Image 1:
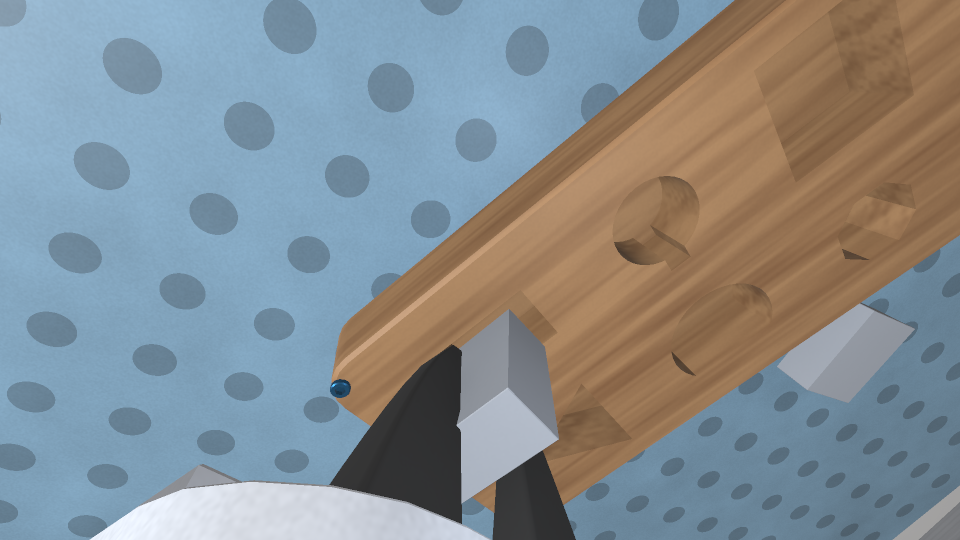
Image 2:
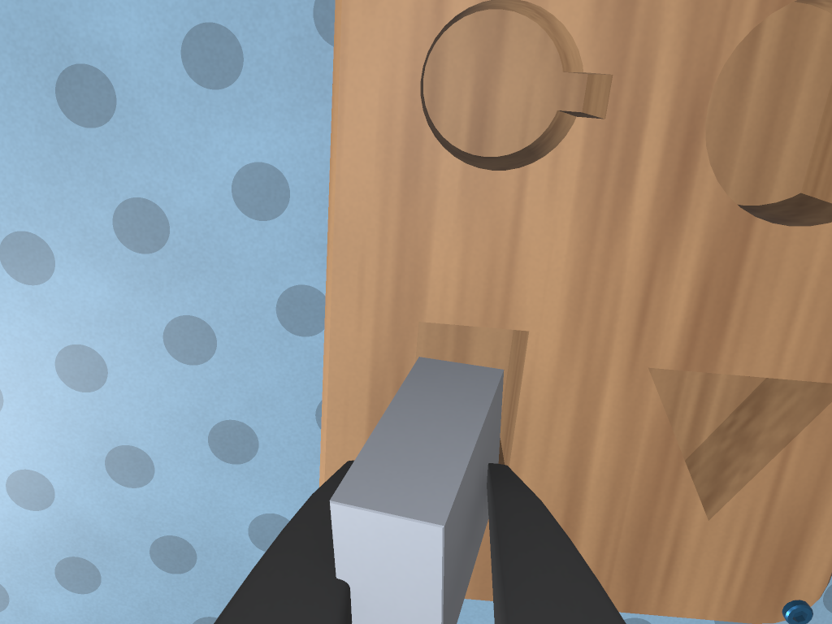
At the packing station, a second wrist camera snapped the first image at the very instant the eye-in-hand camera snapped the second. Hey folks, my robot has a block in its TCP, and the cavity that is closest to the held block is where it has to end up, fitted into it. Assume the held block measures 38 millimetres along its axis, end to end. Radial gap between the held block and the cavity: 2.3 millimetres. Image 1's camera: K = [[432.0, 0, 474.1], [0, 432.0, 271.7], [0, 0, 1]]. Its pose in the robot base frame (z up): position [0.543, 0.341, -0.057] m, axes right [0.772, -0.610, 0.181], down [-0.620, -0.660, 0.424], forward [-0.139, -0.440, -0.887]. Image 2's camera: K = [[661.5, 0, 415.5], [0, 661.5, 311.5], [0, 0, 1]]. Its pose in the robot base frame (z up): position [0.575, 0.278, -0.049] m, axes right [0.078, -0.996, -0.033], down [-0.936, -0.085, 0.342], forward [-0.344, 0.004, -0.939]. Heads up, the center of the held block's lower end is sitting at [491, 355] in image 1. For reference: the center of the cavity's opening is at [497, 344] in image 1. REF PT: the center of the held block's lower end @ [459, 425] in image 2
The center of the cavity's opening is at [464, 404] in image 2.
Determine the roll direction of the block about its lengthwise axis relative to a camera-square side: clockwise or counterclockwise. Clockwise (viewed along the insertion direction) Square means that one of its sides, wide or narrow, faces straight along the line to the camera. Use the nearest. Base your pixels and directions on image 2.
Counterclockwise
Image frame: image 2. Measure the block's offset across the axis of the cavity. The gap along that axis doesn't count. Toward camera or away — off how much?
2.4 mm away from the camera.
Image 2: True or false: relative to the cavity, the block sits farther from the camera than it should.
True
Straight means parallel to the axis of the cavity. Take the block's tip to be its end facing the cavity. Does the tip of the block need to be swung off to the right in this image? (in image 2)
No.
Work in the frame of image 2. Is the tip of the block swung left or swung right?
It's swung right.
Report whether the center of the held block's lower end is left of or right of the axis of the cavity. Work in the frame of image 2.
Left
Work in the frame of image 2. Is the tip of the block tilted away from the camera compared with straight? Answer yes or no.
no
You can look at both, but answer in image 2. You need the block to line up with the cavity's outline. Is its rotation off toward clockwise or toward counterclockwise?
It's off toward counterclockwise.
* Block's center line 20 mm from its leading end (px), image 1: [487, 396]
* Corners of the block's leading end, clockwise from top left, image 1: [439, 363], [509, 308], [544, 346], [475, 398]
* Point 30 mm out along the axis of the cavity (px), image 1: [527, 420]
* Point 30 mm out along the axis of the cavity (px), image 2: [472, 505]
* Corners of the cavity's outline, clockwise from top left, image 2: [418, 321], [529, 331], [507, 479], [405, 471]
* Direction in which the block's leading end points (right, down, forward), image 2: [0.30, -0.42, 0.85]
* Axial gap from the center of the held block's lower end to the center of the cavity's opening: 3.5 mm
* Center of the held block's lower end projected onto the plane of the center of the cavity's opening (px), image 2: [458, 416]
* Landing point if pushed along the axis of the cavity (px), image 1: [488, 348]
